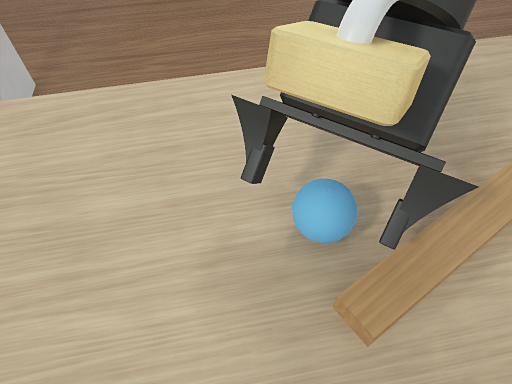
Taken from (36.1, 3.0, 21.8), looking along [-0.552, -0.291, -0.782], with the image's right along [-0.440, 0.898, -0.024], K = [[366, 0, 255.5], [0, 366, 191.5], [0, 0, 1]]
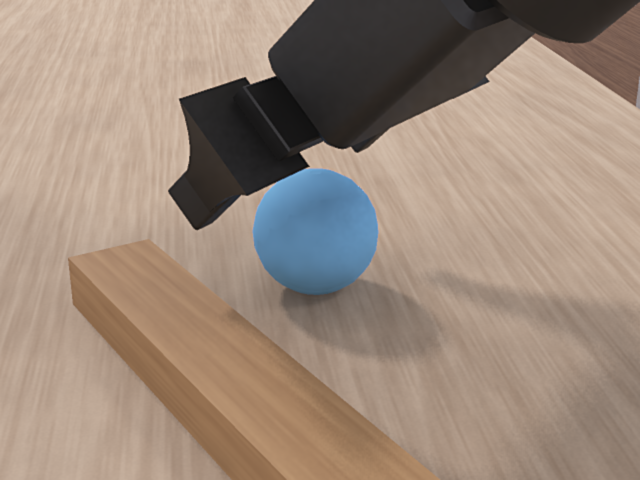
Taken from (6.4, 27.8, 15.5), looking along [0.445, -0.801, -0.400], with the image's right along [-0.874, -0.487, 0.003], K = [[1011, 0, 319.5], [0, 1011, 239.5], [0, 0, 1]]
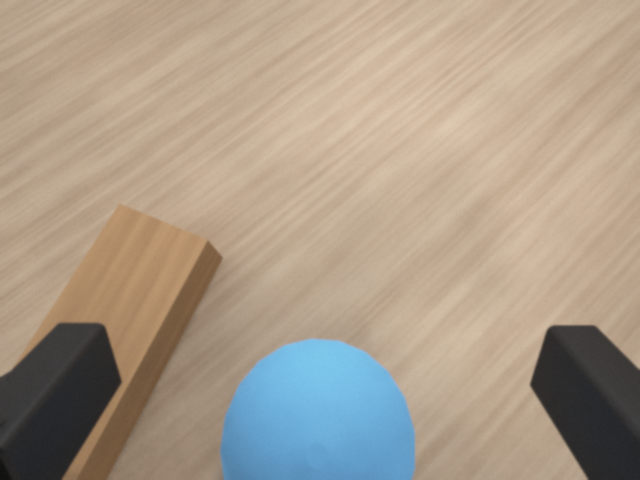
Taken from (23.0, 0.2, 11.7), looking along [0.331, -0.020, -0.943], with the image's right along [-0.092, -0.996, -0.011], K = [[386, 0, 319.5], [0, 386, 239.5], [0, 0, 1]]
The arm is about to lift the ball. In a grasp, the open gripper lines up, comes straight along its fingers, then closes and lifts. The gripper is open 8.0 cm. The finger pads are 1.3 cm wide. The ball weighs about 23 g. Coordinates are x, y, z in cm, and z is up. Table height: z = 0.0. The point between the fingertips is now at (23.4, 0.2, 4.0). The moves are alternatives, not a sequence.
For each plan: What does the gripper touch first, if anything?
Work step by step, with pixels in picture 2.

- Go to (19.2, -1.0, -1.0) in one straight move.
Path of the gripper's tip: (278, 167) to (398, 313)
Height above the table: 4.0 cm to -1.0 cm
After 4.7 cm, a finger hits the table at (295, 344).
Answer: The table

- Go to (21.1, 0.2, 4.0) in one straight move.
Path of the gripper's tip: (278, 167) to (337, 178)
Height above the table: 4.0 cm to 4.0 cm
Nothing is in the way.
Answer: Nothing
